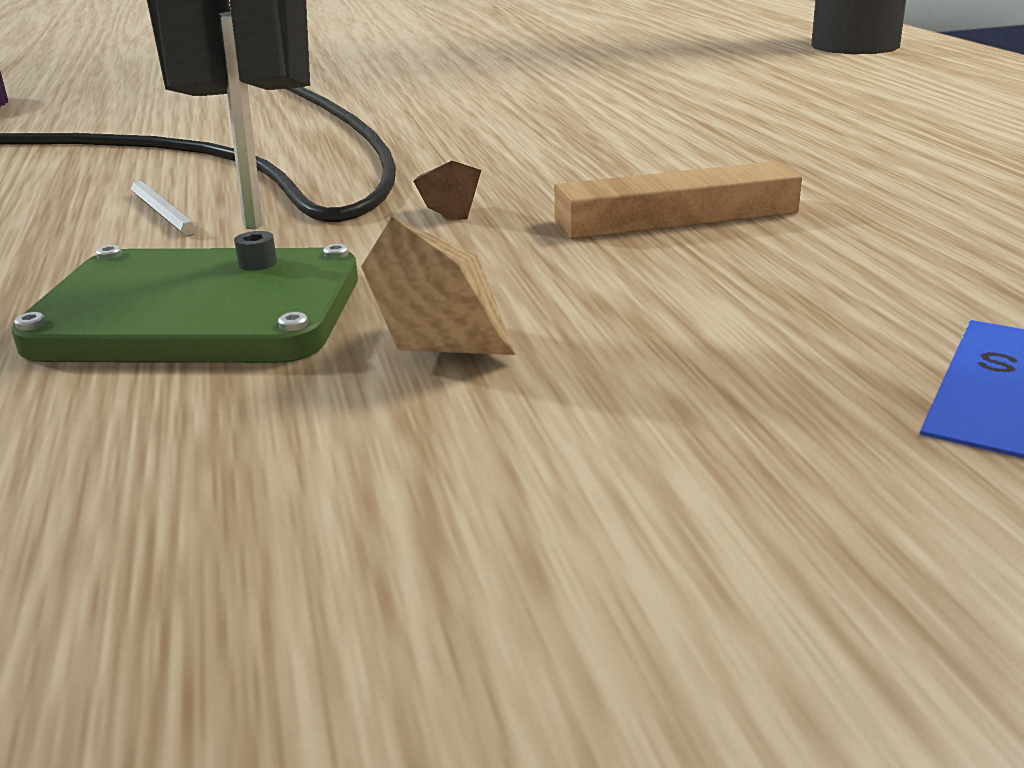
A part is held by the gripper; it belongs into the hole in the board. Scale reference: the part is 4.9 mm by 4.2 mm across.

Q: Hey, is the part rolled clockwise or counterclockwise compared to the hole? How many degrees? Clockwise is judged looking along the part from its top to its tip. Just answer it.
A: 3° counterclockwise
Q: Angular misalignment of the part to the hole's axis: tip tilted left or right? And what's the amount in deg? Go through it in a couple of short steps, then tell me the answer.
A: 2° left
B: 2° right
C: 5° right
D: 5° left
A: Tip at x=253, y=226
50 mm back along its center line: x=229, y=16
If it were straight, that would be at x=218, y=11
The difference has a component of 9.3 px right
At about 4.65 px/mm, that's 9.3 / 4.65 = 2.0 mm
Its top leans asin(2.0 / 50) = 2° that way, so its tip points left
So: A
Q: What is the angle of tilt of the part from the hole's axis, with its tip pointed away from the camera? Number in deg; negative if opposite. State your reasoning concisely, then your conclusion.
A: If it were straight, the part would be seen about 72° from end-on
It's seen about 65° from end-on
Its top leans 72 - 65 = 7° closer to the camera, so its tip points farther from the camera
So: 7
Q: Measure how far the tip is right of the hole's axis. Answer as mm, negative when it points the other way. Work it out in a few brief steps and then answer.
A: Tip at x=253, y=226, hole at x=253, y=237
Gap along the axis ≈ 2.7 mm
Pushed straight in, it lands at x=254, y=236
Its miss has a component of 1.3 px right
Scale that way ≈ 4.15 px/mm
Offset = 1.3 / 4.15 = 0.3 mm
So: 0.3
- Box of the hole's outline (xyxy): [243, 234, 263, 240]
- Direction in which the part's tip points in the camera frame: [-0.04, 0.83, 0.56]
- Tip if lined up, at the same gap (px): x=251, y=227
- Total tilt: 7°
